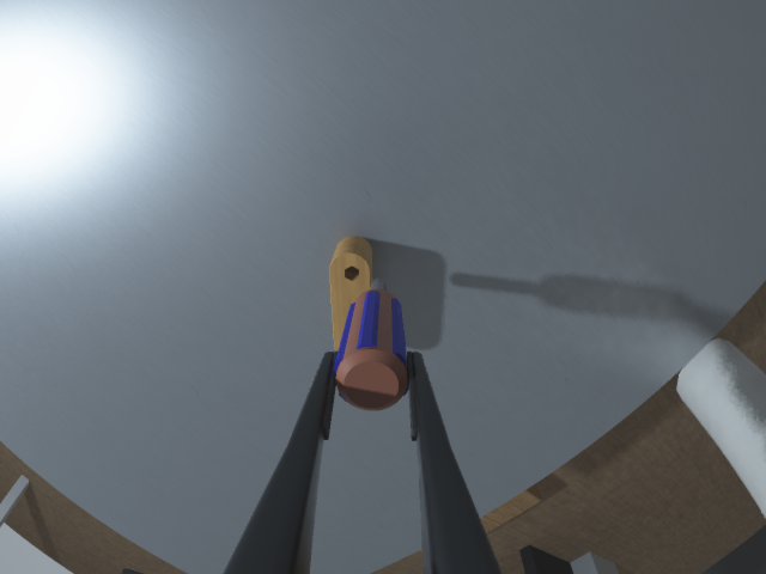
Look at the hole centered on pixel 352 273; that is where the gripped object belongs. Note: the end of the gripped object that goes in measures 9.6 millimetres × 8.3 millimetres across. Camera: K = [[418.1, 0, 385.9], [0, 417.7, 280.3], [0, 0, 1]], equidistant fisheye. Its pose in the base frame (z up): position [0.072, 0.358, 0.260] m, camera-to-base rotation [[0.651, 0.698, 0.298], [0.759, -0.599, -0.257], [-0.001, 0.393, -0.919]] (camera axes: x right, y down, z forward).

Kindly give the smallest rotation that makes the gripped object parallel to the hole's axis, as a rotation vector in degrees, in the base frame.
[5, 6, 0]
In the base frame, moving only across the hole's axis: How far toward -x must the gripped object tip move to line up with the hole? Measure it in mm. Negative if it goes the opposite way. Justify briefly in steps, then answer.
Move to the right ≈ -16.4 mm, along [0.75, 0.67, 0.00]
Move away from the viewer ≈ -4.9 mm, along [0.67, -0.75, 0.00]
x: -16.4 × 0.75 + -4.9 × 0.67 = -15.6 mm
Answer: +15.6
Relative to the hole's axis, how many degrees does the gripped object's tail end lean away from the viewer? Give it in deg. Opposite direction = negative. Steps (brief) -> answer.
If it were straight, the gripped object would be seen about 24° from end-on
It's seen about 16° from end-on
Its tail end leans 24 - 16 = 8° toward the viewer, so its tip points away from the viewer
Answer: -8
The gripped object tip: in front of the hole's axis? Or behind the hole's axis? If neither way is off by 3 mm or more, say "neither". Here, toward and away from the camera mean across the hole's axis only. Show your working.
Tip at [378, 284], hole at [352, 273]
Gap along the axis ≈ 0.7 mm
Pushed straight in, it lands at [378, 284]
Its miss has a component of 7.6 px away from the viewer
Scale that way ≈ 1.56 px/mm
Offset = 7.6 / 1.56 = 4.9 mm
Answer: Behind
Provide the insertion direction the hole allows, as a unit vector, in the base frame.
[0.00, 0.00, -1.00]
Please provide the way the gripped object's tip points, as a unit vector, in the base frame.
[0.10, -0.08, -0.99]
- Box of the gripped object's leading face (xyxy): [372, 278, 384, 291]
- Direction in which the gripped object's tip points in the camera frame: [0.00, -0.27, 0.96]
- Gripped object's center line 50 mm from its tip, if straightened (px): [376, 326]
